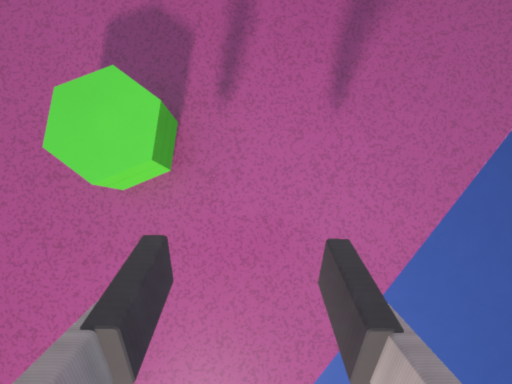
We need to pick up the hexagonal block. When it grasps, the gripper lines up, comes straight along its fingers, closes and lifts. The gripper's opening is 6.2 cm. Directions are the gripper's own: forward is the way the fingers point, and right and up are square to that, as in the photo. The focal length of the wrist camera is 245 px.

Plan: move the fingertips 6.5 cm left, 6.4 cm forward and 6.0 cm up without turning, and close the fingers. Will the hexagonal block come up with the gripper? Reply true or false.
false

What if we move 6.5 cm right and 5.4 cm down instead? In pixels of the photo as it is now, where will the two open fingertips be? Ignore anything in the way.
[311, 345] and [430, 346]

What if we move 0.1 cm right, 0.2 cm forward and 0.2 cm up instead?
[174, 252] and [323, 255]
